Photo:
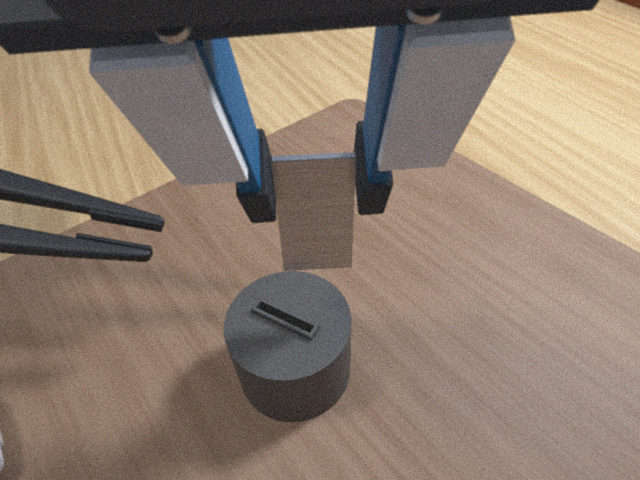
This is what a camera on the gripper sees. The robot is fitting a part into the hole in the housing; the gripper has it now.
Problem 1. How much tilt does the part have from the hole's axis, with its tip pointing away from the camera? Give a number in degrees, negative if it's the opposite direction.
-1.8
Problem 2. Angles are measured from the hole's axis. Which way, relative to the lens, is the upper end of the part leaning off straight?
Away from the lens
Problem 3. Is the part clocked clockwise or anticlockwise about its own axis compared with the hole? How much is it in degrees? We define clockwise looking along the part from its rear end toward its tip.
32.3° anticlockwise
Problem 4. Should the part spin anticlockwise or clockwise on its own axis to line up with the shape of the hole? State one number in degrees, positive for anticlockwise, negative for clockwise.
-32.3
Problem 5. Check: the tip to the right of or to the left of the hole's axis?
Right
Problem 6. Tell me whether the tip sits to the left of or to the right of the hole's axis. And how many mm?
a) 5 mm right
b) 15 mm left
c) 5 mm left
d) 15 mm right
d
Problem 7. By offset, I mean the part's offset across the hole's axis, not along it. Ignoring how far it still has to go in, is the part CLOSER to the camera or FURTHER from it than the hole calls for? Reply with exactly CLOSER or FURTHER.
FURTHER
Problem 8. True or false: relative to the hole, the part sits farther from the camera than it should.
True
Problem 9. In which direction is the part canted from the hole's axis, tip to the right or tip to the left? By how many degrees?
1.4° left
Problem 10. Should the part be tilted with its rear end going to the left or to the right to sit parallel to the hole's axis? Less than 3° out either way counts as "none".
none
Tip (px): (317, 266)
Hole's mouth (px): (284, 316)
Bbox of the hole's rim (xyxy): [255, 300, 314, 333]
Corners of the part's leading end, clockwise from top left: (283, 265), (350, 262), (351, 267), (283, 271)
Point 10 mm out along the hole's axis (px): (282, 302)
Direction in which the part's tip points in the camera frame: [0.02, 0.71, 0.70]
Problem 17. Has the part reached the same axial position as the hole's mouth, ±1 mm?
No
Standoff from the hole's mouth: 25 mm
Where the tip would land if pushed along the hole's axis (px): (320, 304)
